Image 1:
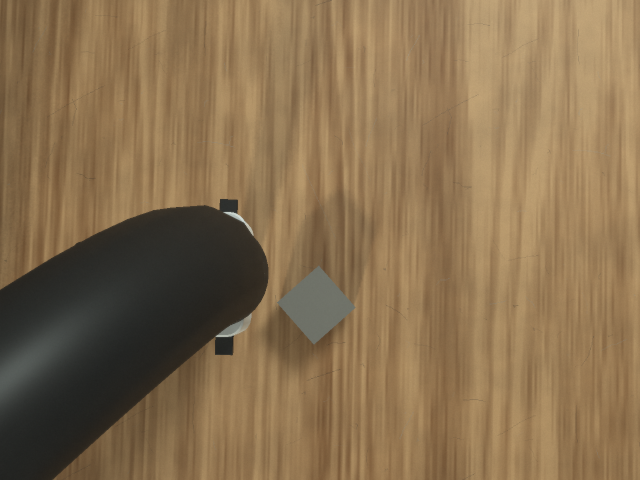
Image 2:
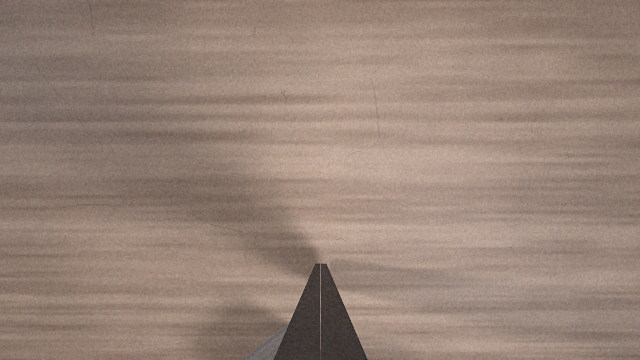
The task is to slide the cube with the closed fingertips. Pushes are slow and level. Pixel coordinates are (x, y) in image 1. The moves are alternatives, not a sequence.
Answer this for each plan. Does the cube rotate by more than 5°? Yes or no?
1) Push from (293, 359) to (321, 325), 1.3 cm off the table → Yes
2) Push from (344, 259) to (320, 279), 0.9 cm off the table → Yes
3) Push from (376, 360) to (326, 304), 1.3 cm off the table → Yes
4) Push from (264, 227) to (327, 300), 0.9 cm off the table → Yes
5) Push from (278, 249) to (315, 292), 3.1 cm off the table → Yes
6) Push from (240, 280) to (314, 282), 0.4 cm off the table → Yes
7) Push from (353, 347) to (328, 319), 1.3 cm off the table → No
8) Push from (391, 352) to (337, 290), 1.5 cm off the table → Yes
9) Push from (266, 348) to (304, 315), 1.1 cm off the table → No
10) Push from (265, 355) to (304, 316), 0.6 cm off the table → No
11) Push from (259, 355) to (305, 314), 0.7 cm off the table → No
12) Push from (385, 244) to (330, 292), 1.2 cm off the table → No
